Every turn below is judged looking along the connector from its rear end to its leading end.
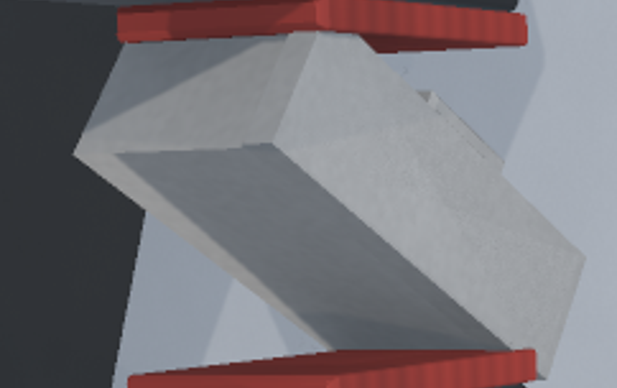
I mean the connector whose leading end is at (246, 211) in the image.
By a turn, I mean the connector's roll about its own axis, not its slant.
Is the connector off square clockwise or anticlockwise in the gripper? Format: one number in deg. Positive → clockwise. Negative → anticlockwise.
32
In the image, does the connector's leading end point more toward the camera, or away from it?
Away
